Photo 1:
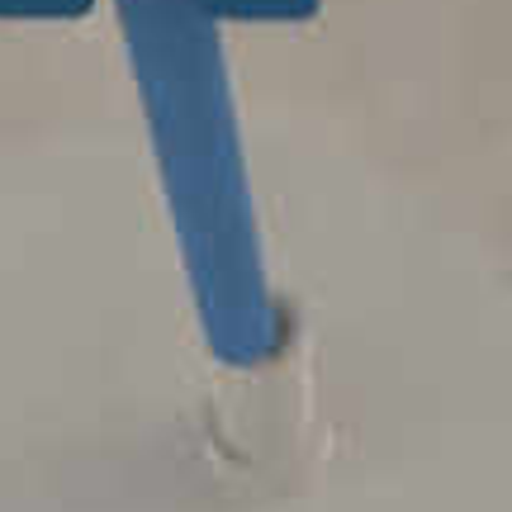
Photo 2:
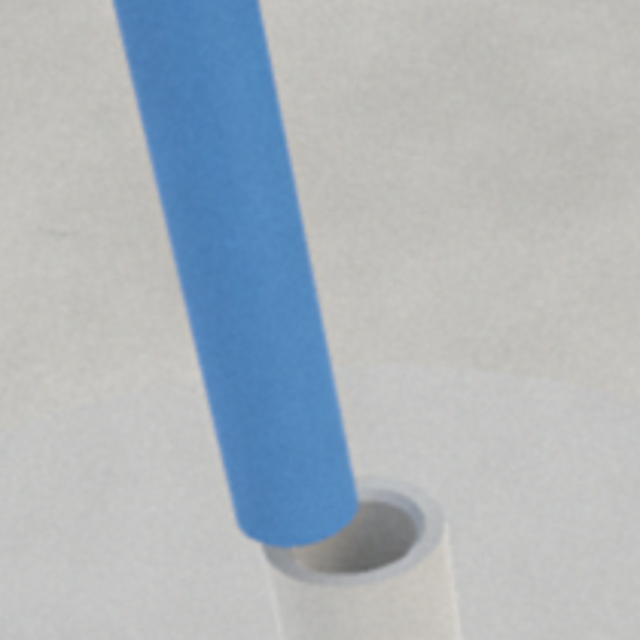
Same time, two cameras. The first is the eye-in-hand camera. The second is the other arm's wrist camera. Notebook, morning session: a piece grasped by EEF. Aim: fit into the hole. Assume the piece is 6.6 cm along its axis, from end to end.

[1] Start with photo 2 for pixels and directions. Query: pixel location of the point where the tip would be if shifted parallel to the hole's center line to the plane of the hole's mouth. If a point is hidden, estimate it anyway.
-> x=304, y=547
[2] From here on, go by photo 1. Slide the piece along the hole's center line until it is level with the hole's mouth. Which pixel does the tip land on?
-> x=242, y=349
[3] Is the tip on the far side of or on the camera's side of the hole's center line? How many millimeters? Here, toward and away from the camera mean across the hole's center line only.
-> 3.0 mm to the camera's side
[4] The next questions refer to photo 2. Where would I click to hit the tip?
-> x=298, y=516
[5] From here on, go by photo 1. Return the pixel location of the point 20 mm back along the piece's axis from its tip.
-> x=216, y=227
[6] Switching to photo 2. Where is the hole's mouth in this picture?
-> x=353, y=530
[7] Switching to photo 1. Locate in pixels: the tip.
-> x=240, y=337
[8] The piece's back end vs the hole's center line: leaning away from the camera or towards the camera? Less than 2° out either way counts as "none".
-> none
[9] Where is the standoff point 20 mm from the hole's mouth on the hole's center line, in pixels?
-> x=241, y=217
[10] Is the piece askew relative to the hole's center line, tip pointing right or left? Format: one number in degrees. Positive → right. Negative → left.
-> 3
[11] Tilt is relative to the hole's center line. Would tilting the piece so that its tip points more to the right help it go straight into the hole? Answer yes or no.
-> no
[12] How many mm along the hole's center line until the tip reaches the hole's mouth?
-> 2.6 mm
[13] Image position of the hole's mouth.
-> x=255, y=325
